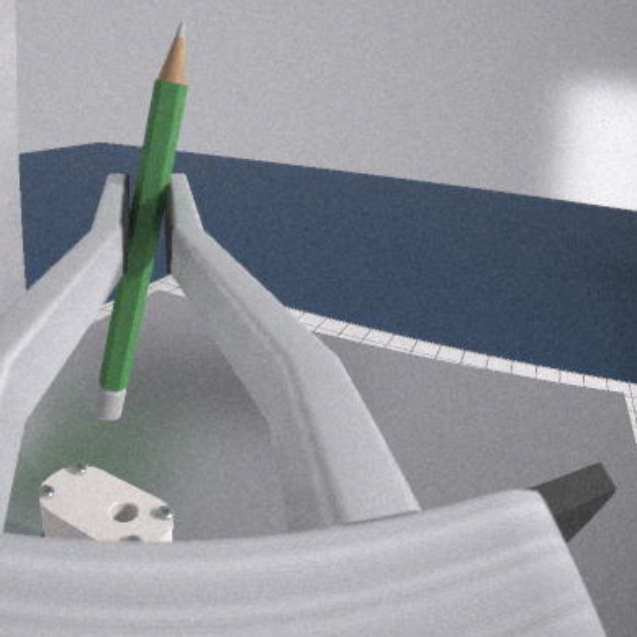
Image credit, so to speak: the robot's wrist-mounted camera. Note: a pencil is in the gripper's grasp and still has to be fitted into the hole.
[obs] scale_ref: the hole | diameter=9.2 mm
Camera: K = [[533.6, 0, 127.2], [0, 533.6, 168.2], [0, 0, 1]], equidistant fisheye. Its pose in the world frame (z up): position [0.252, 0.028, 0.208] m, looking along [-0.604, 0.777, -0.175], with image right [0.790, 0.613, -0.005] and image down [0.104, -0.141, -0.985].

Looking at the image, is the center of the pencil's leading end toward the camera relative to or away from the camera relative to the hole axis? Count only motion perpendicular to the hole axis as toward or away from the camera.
Away
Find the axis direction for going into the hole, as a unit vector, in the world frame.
[0.00, 0.00, -1.00]
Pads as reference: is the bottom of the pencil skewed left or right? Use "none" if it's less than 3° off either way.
Left
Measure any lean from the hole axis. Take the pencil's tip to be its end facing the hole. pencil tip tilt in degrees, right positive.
-10
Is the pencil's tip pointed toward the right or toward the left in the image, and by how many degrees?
Toward the left, 10°
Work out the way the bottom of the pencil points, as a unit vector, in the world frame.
[-0.14, -0.11, -0.98]
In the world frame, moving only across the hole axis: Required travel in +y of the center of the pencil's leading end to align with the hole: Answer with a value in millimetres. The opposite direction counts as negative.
1.9
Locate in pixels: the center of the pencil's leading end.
(106, 414)
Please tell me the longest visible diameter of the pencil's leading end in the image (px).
21
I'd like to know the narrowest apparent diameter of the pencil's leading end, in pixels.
12
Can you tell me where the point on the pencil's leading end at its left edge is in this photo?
(96, 413)
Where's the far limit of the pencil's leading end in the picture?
(106, 408)
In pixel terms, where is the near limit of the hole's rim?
(123, 521)
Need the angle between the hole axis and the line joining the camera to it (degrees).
43
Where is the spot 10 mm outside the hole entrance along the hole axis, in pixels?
(123, 491)
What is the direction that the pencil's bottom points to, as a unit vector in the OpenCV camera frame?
[-0.18, 0.97, 0.17]
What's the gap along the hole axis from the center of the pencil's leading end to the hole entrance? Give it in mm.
41.3 mm
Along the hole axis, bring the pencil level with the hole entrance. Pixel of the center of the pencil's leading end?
(109, 508)
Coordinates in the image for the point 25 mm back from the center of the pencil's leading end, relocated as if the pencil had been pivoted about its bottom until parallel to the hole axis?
(104, 341)
